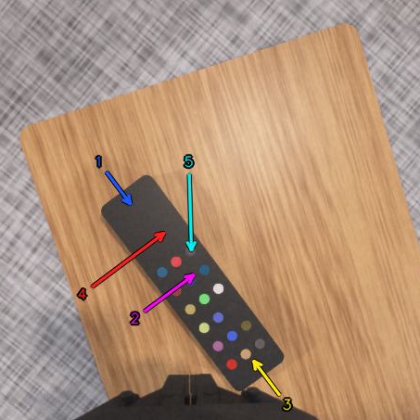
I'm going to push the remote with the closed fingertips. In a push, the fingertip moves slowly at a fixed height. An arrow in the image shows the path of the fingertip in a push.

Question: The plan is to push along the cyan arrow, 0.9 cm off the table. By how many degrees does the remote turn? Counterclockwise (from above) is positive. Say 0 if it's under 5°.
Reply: 16
